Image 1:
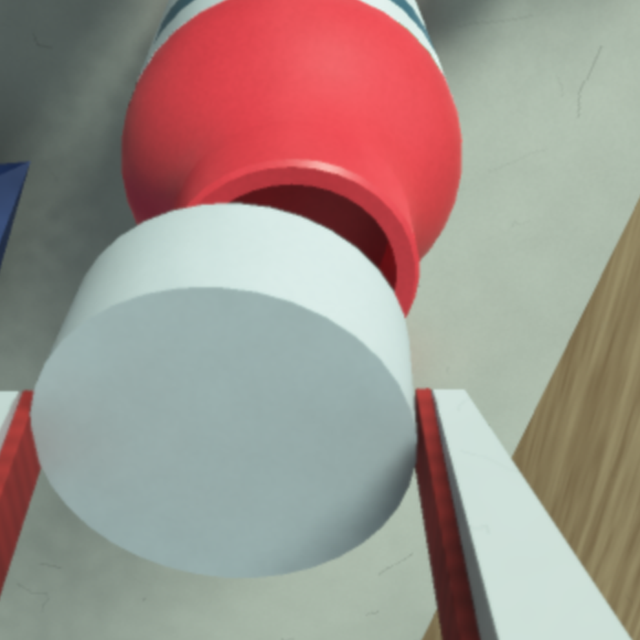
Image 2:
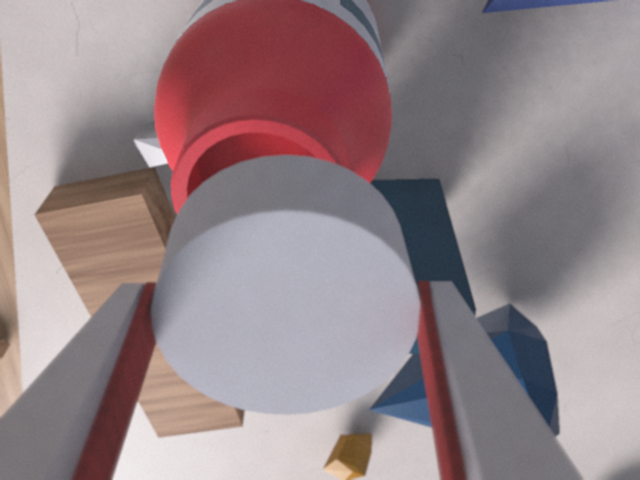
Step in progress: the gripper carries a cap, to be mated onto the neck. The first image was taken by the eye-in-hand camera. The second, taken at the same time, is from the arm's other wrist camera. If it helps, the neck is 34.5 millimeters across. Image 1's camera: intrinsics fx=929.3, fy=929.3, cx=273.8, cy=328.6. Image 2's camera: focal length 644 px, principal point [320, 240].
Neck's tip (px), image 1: [291, 280]
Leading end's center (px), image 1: [238, 353]
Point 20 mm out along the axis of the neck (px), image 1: [291, 370]
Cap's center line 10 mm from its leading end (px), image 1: [229, 408]
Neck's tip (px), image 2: [260, 199]
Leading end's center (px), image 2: [287, 259]
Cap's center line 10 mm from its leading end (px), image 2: [287, 296]
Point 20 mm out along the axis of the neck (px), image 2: [249, 261]
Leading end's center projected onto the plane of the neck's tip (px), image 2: [292, 203]
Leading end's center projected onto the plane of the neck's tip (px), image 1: [245, 273]
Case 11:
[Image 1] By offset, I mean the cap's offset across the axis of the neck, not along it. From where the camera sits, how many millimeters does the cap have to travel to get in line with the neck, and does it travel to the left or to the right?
6 mm, to the right
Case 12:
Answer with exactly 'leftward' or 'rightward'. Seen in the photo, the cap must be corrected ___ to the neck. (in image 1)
rightward
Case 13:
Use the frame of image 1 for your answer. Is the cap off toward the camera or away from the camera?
toward the camera
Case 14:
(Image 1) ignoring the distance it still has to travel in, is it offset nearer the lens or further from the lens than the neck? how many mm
nearer the lens, 1 mm
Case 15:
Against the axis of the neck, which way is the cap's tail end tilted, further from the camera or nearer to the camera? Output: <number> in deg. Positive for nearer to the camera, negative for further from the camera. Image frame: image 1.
-1
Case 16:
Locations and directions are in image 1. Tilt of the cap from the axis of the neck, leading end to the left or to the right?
Right
